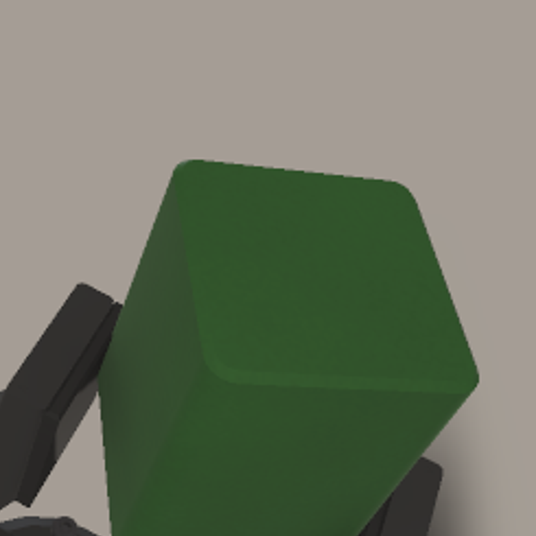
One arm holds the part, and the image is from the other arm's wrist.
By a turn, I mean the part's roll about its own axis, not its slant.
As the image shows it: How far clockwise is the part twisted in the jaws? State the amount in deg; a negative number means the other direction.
-30
